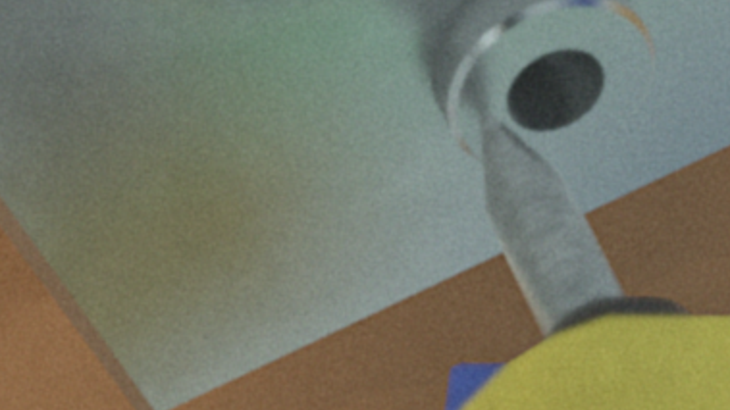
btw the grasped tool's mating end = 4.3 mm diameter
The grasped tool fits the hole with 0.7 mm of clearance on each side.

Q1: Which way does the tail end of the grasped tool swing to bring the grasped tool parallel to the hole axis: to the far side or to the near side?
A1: Near side
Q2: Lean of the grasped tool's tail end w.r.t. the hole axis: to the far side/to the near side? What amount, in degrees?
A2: 2° to the far side
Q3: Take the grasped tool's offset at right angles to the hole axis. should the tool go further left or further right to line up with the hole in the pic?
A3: further right
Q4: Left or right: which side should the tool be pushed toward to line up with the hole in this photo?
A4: right
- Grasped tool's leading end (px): (485, 115)
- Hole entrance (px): (556, 90)
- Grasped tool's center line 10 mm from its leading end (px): (550, 246)
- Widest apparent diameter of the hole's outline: 105 px
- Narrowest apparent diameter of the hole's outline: 74 px
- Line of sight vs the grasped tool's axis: 47°
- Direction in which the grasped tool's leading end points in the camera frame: [-0.41, -0.61, 0.68]
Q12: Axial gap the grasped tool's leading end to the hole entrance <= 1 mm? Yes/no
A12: Yes
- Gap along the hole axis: 0 mm
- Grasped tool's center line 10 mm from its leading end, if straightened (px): (549, 240)
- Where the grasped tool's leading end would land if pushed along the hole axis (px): (484, 113)
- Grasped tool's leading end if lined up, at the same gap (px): (557, 92)
